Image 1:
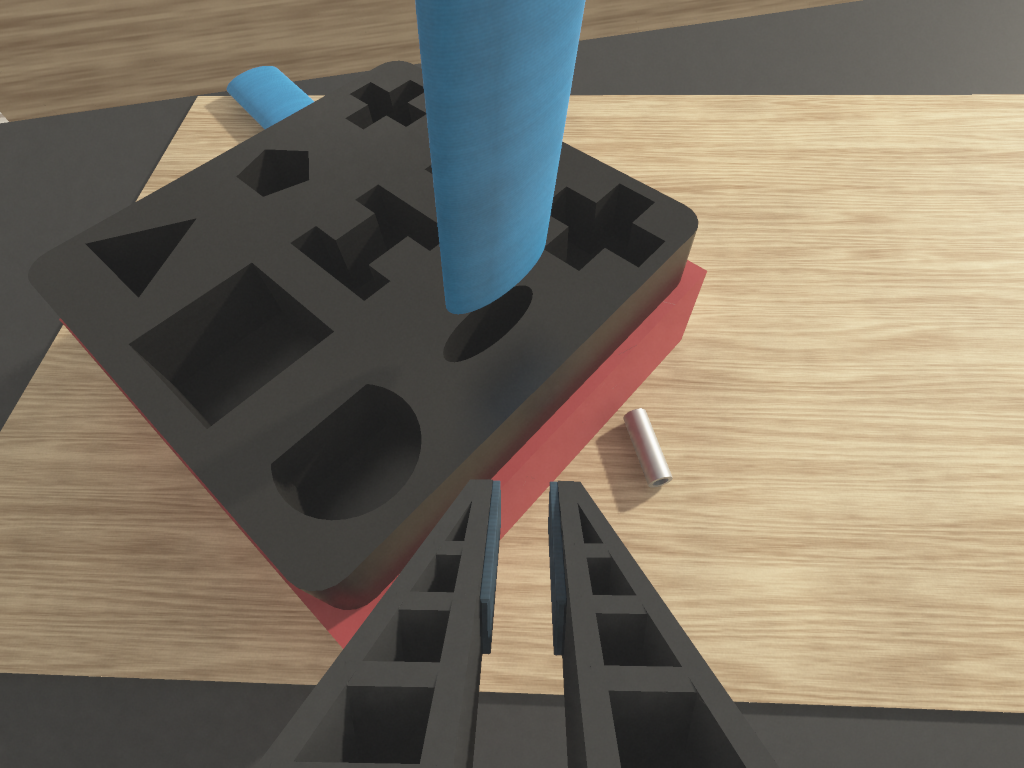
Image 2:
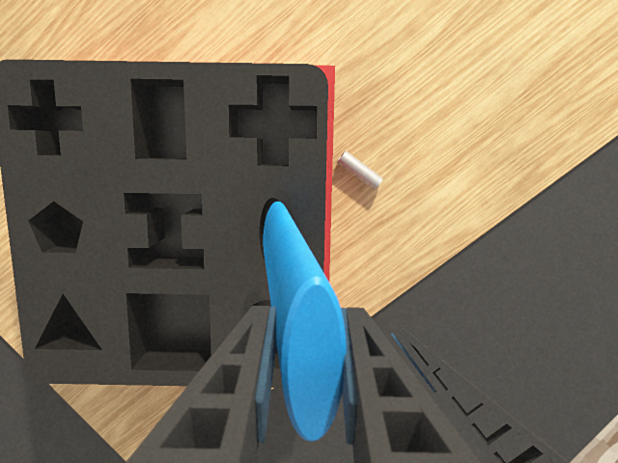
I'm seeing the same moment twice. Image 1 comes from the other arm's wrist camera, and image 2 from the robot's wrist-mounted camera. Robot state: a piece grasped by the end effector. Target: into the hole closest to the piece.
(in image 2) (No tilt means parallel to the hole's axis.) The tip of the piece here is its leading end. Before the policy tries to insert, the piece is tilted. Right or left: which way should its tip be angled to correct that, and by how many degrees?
Right, 8 degrees
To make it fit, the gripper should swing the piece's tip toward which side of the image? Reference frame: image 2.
Right
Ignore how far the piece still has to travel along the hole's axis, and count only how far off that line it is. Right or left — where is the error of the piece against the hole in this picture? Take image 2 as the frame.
Right
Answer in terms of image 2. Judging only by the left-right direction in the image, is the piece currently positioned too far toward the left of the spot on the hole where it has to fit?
No
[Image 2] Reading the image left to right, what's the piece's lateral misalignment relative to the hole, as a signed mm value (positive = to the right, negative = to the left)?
+4.3 mm
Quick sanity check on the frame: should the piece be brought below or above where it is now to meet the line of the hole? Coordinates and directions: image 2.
Below
